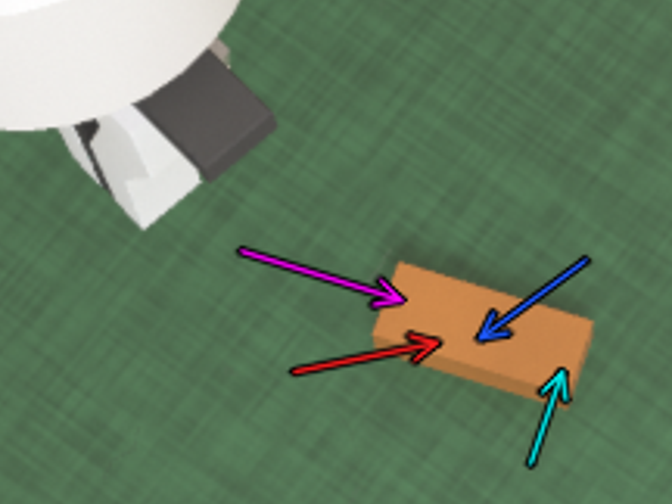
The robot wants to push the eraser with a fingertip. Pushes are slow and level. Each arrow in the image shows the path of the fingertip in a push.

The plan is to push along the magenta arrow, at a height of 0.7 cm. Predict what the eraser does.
It slides along with almost no turn.
